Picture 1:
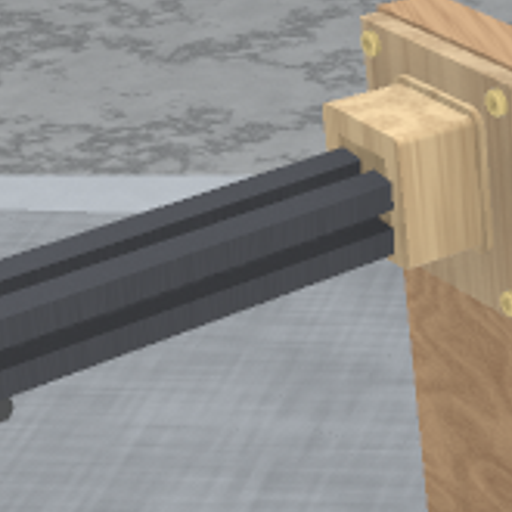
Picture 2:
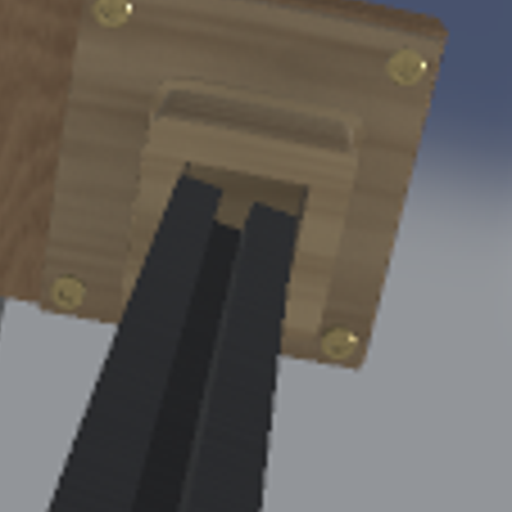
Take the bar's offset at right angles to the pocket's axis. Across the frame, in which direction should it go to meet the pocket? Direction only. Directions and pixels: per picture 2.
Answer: right
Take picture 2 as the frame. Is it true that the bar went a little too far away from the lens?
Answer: Yes
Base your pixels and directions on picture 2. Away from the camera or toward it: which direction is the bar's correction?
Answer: Toward the camera.
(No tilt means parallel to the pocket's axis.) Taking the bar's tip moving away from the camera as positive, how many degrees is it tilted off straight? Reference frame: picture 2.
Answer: -3°
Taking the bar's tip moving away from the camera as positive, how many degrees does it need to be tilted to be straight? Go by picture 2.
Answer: 3°
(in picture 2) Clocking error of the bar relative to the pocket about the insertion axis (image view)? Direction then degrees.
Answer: CW 10 deg
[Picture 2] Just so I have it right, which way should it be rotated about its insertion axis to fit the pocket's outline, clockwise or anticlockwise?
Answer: Anticlockwise
